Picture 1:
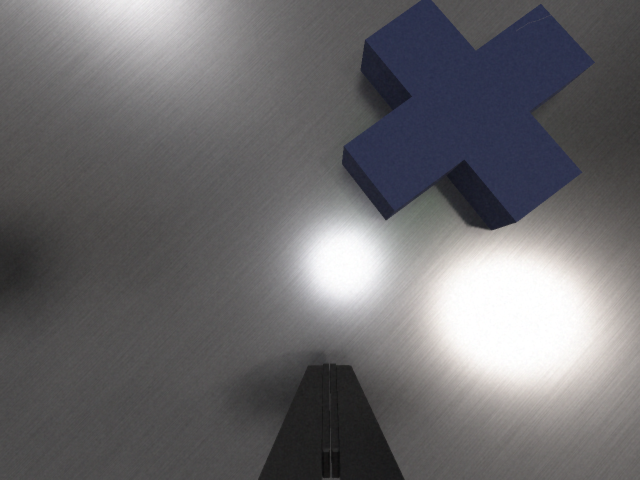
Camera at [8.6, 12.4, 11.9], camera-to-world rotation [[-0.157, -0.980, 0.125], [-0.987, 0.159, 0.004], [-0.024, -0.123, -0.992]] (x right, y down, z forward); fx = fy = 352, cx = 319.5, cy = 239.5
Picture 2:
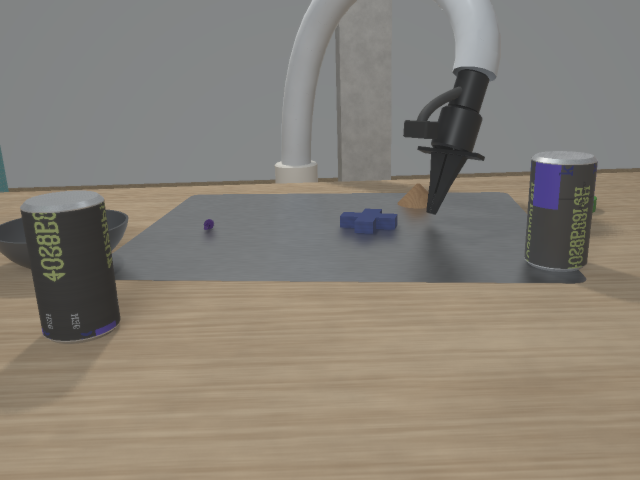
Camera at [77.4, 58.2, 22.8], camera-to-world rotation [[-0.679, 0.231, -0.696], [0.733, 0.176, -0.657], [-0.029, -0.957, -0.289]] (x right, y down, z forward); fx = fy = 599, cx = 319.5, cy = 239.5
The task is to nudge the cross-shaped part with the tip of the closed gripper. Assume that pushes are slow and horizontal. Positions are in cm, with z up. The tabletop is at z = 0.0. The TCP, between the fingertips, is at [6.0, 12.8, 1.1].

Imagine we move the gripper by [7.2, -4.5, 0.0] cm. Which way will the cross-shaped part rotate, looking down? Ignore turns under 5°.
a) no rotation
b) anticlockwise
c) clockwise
c

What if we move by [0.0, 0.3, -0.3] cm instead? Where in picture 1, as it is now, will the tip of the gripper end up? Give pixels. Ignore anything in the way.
[319, 373]

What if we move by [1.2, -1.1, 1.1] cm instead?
[363, 333]
